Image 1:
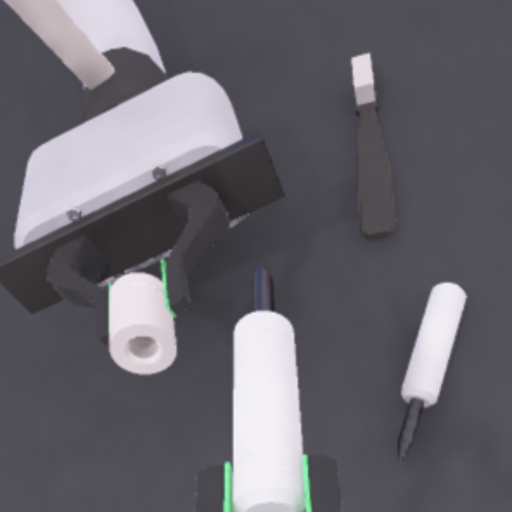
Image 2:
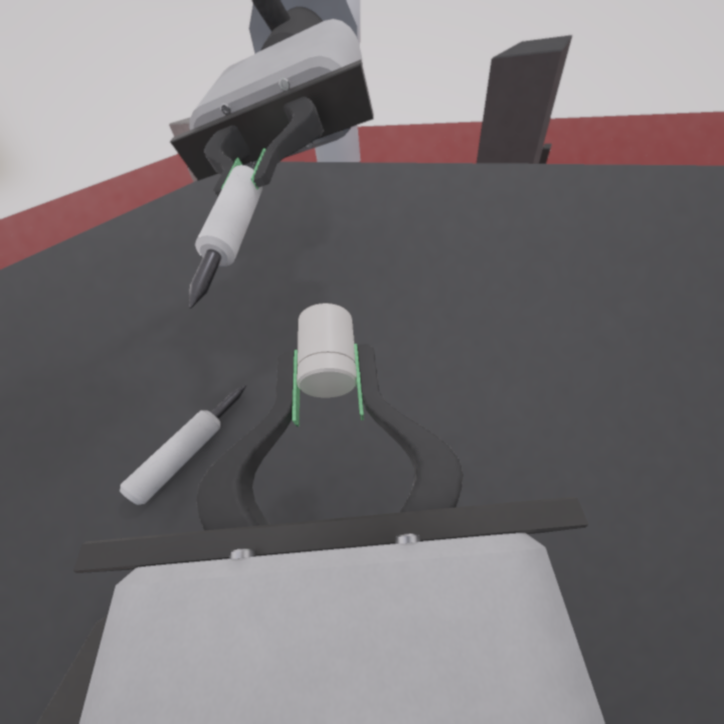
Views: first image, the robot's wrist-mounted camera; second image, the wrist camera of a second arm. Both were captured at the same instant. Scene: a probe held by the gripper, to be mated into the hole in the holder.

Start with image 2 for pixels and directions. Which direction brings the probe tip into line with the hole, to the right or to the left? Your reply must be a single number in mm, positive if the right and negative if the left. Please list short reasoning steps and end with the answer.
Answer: Leading end at (190,307), hole at (325,322)
Gap along the axis ≈ 2.2 mm
Pushed straight in, it lands at (188,312)
Its miss has a component of 136.5 px to the left
Scale that way ≈ 3.08 px/mm
Offset = 136.5 / 3.08 = 44.3 mm
So: 44.3
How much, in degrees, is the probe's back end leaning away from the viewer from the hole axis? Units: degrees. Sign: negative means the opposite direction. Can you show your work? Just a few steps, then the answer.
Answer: Leading end at (190,307)
50 mm back along its center line: (232,214)
If it were straight, that would be at (214,216)
The difference has a component of 6.6 px toward the viewer
At about 2.18 px/mm, that's 6.6 / 2.18 = 3.0 mm
Its back end leans asin(3.0 / 50) = 3° that way, so its leading end points away from the viewer
So: -3
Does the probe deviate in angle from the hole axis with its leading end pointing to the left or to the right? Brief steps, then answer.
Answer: Leading end at (190,307)
50 mm back along its center line: (232,214)
If it were straight, that would be at (214,216)
The difference has a component of 18.6 px to the right
At about 2.68 px/mm, that's 18.6 / 2.68 = 6.9 mm
Its back end leans asin(6.9 / 50) = 8° that way, so its leading end points to the left
So: left
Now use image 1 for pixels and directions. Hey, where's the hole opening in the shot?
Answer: (143,350)
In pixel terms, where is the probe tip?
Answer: (261,262)
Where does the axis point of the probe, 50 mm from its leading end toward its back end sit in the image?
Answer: (266,407)
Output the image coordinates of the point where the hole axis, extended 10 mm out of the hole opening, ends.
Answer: (144,373)
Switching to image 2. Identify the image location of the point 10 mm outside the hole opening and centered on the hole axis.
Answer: (324,301)
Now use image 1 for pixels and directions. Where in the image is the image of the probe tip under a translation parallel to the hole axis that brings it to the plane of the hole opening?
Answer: (260,257)
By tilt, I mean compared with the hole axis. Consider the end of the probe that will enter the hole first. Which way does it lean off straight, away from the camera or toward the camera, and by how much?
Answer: Toward the camera, 3°
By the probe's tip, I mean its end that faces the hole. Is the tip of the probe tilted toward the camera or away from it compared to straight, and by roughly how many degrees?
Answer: Toward the camera, 3°
